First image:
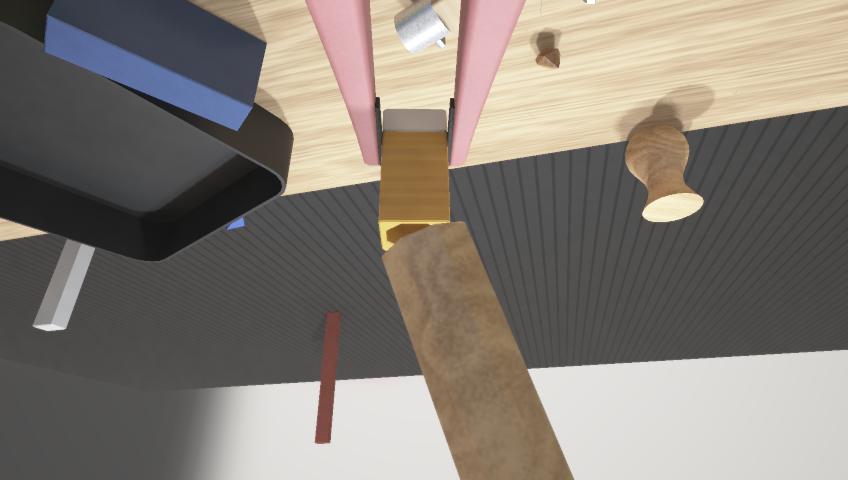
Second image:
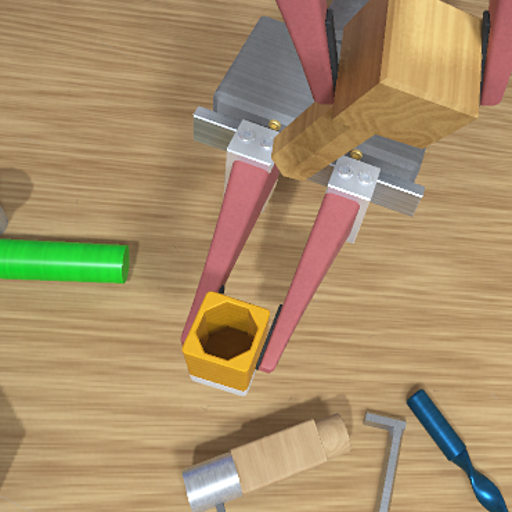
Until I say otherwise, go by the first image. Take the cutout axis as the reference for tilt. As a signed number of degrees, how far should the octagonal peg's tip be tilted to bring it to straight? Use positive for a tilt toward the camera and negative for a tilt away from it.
-6°
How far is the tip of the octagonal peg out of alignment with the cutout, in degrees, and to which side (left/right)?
20 degrees, left
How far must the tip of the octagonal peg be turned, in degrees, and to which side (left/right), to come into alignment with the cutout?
20 degrees, right
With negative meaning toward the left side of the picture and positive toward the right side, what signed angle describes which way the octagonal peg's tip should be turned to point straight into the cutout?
+20°
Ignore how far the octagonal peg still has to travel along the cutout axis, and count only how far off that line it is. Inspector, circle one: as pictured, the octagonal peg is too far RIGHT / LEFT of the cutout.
Right
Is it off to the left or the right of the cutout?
right
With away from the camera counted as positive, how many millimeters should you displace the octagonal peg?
49.0 mm
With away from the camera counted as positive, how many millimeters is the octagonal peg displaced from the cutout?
-49.0 mm
